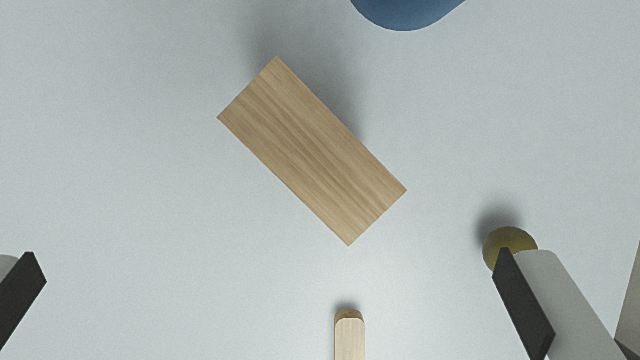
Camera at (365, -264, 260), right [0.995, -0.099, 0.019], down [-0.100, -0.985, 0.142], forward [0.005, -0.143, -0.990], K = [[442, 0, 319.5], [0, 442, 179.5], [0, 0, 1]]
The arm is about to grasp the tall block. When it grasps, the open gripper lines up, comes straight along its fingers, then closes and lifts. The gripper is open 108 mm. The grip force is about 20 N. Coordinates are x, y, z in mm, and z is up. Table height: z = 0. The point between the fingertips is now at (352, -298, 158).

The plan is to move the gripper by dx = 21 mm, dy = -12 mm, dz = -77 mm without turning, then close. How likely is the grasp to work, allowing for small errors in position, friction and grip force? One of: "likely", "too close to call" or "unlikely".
unlikely

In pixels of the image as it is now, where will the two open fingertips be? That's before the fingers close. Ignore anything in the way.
(210, 225) and (470, 223)

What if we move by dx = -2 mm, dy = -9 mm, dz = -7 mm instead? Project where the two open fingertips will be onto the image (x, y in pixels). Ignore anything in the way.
(58, 288) and (478, 284)

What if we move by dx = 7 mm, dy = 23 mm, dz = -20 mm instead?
(96, 158) and (486, 157)

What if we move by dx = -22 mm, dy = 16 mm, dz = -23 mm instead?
(0, 190) and (383, 188)

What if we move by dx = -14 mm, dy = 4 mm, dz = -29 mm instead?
(48, 226) and (409, 223)

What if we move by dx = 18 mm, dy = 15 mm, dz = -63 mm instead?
(182, 165) and (471, 163)
